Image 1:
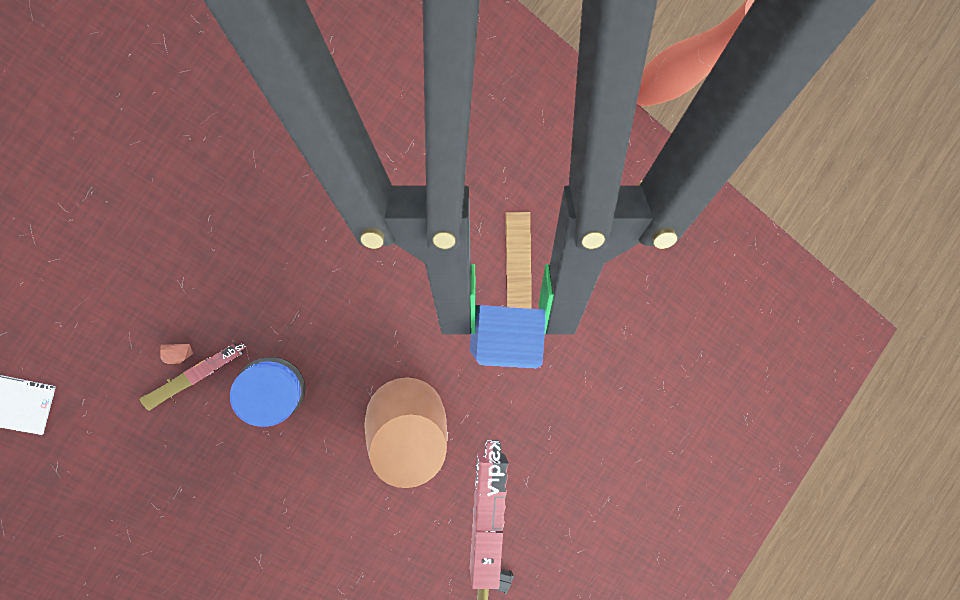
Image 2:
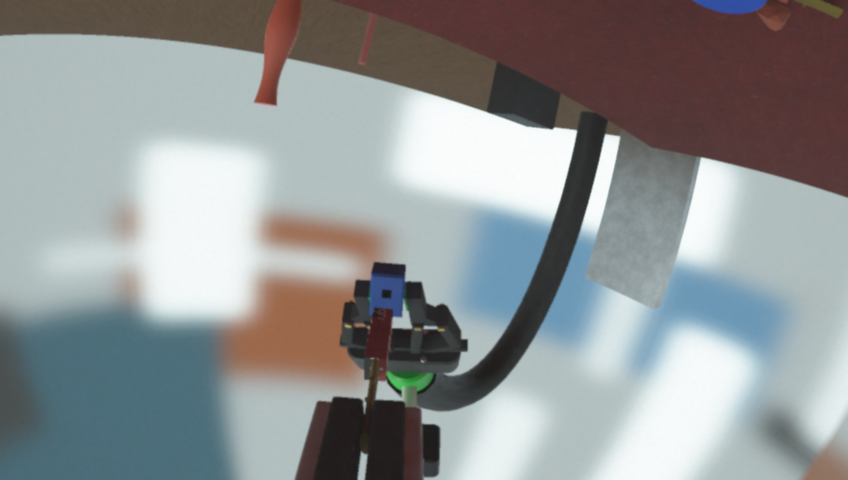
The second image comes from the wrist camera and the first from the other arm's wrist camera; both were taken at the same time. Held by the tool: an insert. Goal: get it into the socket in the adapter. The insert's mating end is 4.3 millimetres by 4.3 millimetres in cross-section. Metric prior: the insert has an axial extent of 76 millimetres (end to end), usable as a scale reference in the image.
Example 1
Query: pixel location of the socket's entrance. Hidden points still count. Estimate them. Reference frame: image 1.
[502, 360]
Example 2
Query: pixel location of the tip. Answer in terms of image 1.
[493, 441]
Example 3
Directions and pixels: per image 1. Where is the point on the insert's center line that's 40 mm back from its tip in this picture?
[484, 572]
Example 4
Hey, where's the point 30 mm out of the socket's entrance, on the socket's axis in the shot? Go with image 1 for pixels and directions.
[494, 461]
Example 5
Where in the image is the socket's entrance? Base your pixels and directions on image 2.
[386, 294]
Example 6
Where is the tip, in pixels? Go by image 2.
[383, 311]
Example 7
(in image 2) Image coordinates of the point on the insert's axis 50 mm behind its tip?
[373, 385]
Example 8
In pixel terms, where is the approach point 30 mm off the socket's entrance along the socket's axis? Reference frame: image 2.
[382, 324]
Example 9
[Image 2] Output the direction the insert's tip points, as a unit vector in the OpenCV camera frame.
[-0.04, -0.32, 0.95]
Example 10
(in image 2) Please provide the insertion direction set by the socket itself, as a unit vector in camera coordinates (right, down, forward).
[-0.04, -0.32, 0.95]
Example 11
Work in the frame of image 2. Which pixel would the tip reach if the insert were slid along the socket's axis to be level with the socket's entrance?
[387, 286]
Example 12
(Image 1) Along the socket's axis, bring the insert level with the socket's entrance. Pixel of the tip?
[499, 358]
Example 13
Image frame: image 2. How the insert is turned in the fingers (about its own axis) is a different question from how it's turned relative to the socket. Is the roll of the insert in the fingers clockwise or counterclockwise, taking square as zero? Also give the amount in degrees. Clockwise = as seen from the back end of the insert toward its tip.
Can't tell exactly from this view: probably between 13° clockwise and 19° counterclockwise. A closer look or another angle would help.
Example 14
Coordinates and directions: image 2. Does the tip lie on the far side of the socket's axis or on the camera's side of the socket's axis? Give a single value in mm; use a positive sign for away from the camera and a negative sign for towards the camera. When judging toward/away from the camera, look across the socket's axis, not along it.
-4.4
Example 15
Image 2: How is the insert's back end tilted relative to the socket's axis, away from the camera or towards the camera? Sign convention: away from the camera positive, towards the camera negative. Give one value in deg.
0
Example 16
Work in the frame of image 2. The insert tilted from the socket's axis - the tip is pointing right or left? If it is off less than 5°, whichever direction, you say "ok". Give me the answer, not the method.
ok
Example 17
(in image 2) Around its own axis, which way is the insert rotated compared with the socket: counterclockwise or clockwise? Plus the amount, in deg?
Unclear from this view: somewhere between 24° clockwise and 9° counterclockwise. I'd look again from closer, or from another side.
